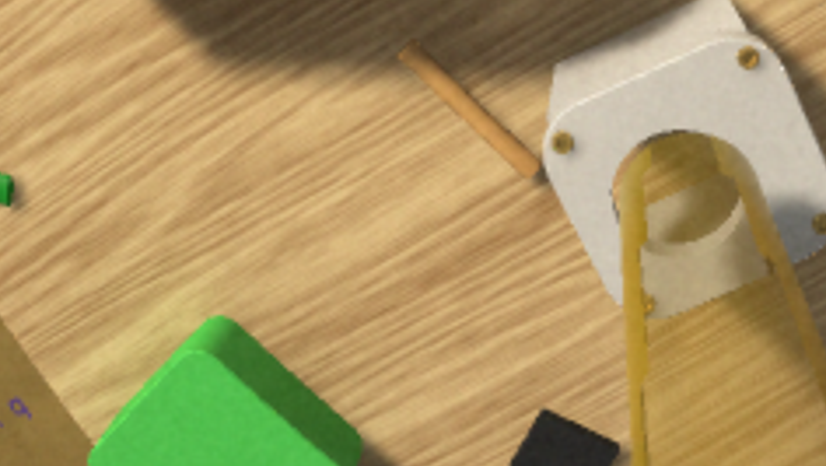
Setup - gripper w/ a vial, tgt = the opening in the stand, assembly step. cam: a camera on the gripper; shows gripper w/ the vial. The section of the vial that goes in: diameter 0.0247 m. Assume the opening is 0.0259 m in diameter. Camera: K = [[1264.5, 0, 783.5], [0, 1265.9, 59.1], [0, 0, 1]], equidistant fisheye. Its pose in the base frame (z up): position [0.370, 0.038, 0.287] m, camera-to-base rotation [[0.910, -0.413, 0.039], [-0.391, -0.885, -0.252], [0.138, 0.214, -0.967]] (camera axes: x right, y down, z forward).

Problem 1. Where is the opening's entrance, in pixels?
(678, 194)
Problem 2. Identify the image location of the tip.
(689, 199)
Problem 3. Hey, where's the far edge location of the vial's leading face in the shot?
(701, 257)
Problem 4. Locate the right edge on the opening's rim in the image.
(744, 181)
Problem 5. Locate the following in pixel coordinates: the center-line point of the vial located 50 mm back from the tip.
(714, 316)
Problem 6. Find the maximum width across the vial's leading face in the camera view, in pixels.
127 px
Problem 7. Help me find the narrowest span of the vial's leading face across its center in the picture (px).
120 px
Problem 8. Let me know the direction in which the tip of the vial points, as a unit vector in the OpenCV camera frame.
[-0.14, -0.21, 0.97]
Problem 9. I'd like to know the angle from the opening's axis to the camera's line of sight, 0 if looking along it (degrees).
18.8 degrees
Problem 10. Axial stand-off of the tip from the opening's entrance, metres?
0.0219 m
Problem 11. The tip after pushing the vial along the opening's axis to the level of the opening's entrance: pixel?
(682, 162)
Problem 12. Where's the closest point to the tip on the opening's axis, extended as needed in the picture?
(686, 234)
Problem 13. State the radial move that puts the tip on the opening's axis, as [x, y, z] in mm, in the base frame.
[-3.3, -5.7, 0.0]
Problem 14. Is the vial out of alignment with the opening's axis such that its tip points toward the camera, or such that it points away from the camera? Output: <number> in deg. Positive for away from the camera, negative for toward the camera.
0.0
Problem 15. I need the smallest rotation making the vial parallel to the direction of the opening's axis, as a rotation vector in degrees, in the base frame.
[0, 0, 0]
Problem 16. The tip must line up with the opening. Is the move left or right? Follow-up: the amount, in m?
left, 0.0018 m
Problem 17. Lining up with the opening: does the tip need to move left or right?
left
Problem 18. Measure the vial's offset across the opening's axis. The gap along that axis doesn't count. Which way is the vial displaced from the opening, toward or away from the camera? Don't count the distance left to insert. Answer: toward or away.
toward
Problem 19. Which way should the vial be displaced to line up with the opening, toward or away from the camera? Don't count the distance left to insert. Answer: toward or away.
away
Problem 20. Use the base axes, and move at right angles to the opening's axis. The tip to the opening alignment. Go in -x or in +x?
-x
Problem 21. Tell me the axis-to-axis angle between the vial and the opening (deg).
0.0 degrees
